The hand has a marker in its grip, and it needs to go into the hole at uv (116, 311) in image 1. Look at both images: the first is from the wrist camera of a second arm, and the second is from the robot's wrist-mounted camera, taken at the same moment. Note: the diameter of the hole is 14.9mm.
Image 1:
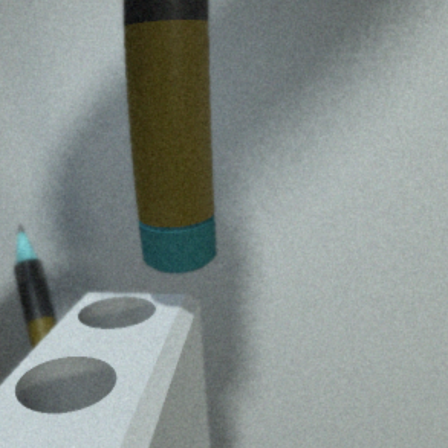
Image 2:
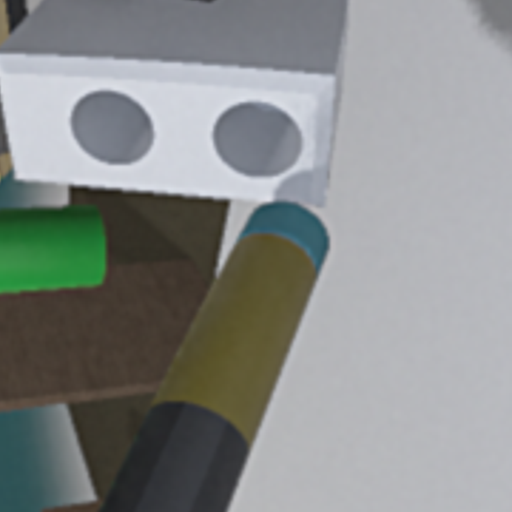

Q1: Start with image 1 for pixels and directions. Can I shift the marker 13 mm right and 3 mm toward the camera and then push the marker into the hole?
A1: No. That move goes the wrong way. Tilt the marker's tail end 2.7 degrees right and 8.8 degrees away from the camera, pivoting on its leading end. Move the marker 13 mm left and 3 mm toward the camera. Then push it straight in.
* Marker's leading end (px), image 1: [180, 258]
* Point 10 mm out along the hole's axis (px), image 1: [110, 260]
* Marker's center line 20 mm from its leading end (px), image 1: [171, 155]
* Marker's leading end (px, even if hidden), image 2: [289, 232]
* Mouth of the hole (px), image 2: [257, 140]
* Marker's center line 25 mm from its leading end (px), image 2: [240, 340]
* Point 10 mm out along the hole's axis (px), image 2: [247, 176]
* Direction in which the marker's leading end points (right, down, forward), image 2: [0.22, -0.63, 0.75]
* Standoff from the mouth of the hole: 8 mm
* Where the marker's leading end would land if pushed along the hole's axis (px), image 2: [295, 201]
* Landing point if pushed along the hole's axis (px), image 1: [182, 299]

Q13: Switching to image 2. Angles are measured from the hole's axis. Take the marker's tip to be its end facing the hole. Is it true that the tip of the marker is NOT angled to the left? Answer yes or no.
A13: yes

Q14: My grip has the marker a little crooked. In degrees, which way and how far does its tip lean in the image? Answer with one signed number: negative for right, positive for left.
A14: -9.1°
